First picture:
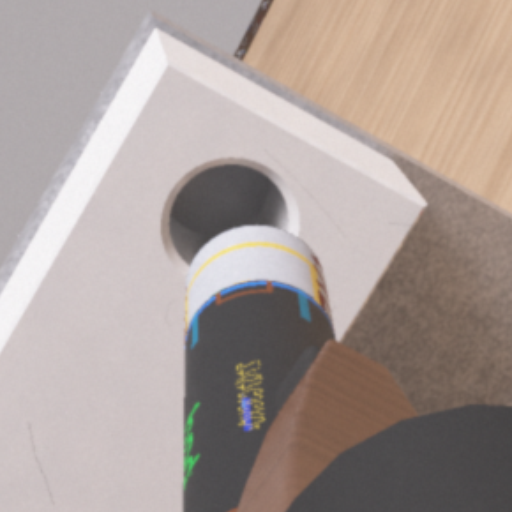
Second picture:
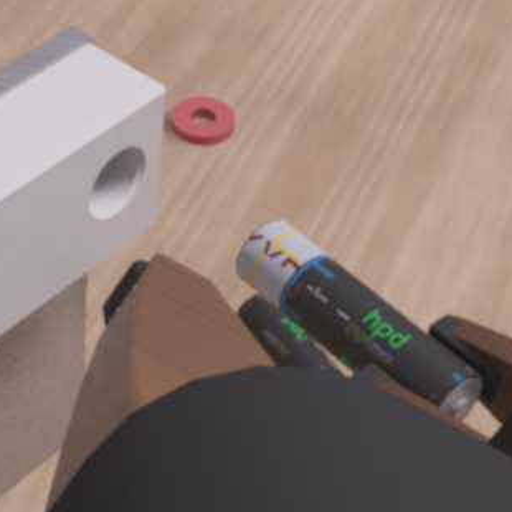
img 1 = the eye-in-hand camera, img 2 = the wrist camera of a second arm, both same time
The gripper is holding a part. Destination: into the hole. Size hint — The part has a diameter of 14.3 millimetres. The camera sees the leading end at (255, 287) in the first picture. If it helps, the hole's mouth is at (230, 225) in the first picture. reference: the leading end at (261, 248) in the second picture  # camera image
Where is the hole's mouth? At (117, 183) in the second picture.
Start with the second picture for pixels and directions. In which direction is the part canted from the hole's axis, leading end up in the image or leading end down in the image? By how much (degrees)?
up, 6°

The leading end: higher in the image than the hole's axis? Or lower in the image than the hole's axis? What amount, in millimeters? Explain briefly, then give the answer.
Leading end at (261, 248), hole at (117, 183)
Gap along the axis ≈ 35.7 mm
Pushed straight in, it lands at (128, 164)
Its miss has a component of 21.1 px up in the image
Scale that way ≈ 4.71 px/mm
Offset = 21.1 / 4.71 = 4.5 mm
Final answer: higher, 4.5 mm

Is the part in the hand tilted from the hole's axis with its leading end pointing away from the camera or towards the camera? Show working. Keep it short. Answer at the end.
If it were straight, the part would be seen about 67° from end-on
It's seen about 61° from end-on
Its rear end leans 67 - 61 = 6° towards the camera, so its leading end points away from the camera
Final answer: away
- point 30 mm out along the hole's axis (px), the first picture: (259, 307)
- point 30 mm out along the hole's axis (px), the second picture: (227, 253)
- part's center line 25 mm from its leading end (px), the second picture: (353, 323)
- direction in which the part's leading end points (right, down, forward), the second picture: [-0.58, -0.50, 0.64]
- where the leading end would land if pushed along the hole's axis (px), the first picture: (220, 192)
